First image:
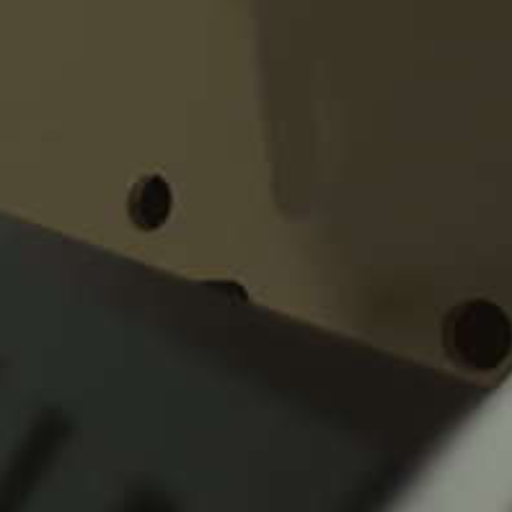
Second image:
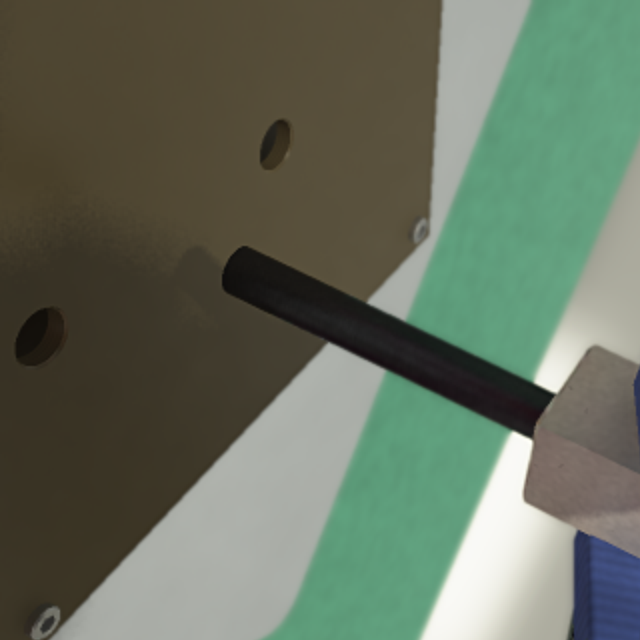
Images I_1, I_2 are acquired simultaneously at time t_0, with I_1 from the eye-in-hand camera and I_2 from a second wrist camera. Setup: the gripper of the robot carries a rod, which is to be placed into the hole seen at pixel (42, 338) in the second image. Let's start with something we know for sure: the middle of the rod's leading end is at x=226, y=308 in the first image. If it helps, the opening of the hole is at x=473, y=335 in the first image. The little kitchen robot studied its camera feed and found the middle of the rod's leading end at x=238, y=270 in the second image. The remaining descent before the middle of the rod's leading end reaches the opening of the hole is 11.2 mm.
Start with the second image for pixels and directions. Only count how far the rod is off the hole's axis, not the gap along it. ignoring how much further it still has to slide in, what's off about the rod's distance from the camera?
it's too far

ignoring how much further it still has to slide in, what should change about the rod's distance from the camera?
make it closer

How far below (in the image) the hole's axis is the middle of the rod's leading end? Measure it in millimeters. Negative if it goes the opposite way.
-14

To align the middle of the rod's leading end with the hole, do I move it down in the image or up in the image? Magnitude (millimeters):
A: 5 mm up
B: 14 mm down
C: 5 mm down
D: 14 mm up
B

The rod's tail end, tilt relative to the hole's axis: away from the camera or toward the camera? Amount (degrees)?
0°
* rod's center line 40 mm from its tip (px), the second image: x=597, y=442
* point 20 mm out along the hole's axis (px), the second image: x=220, y=428
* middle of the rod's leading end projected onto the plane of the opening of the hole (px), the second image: x=144, y=225
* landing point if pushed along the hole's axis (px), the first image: x=309, y=305
